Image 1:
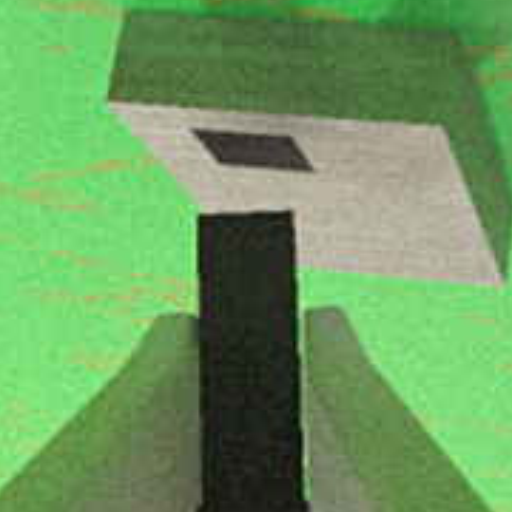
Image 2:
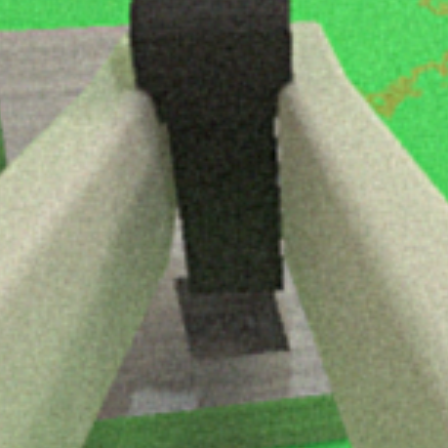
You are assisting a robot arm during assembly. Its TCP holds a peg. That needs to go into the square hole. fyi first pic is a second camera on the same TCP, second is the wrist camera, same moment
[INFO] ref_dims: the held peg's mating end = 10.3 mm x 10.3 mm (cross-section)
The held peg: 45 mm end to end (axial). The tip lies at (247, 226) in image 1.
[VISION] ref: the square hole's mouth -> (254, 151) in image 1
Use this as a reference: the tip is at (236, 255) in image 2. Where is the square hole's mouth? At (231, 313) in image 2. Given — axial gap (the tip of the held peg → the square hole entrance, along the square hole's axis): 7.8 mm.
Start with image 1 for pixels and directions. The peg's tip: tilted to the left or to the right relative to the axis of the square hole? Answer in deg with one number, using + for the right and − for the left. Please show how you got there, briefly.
Tip at (247, 226)
30 mm back along its center line: (255, 501)
If it were straight, that would be at (198, 499)
The difference has a component of 56.3 px to the right
At about 9.64 px/mm, that's 56.3 / 9.64 = 5.8 mm
Its rear end leans asin(5.8 / 30) = 11° that way, so its tip points to the left
Answer: -11
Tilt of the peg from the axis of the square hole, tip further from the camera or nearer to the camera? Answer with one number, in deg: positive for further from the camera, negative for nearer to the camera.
4
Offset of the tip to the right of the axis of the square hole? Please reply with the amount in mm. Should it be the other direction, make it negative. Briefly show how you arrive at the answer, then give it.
Tip at (247, 226), square hole at (254, 151)
Gap along the axis ≈ 7.8 mm
Pushed straight in, it lands at (259, 158)
Its miss has a component of 6.8 px to the right
Scale that way ≈ 9.2 px/mm
Offset = 6.8 / 9.2 = 0.7 mm
Answer: 0.7
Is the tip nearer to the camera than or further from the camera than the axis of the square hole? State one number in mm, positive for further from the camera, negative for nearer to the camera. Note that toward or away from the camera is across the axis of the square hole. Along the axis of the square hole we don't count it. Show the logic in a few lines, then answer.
Image 1: tip at (247, 226), square hole at (254, 151)
Image 2: tip at (236, 255), square hole at (231, 313)
Let g be the gap along the axis, d the offset away from image 1's camera, and s the offset to the right in image 1
s ≈ 0.7 mm
In image 1 it looks 8.1 mm out along the axis: 0.95 g + 0.31 d = 8.1
In image 2 it looks 6.4 mm out along the axis: 0.59 g + 0.8 d - 0.08 s = 6.4
Solving: g = 7.8 mm, d = 2.3 mm
Answer: 2.3
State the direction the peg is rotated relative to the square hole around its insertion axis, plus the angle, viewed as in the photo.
clockwise, 12°
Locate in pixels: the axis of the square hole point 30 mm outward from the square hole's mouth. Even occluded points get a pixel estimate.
(205, 422)
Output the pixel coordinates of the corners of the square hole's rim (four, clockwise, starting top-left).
(189, 128), (292, 136), (316, 173), (218, 165)
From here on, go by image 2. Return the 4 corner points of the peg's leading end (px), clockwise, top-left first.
(191, 219), (282, 215), (284, 292), (189, 296)
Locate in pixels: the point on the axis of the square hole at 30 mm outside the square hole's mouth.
(273, 140)
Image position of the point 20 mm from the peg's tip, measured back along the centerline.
(226, 142)
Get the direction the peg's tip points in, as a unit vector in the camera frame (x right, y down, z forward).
[0.03, 0.68, 0.73]
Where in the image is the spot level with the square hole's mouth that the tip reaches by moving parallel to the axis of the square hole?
(226, 296)
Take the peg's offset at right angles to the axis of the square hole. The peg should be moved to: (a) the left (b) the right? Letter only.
b
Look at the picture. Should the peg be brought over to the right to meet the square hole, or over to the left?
right
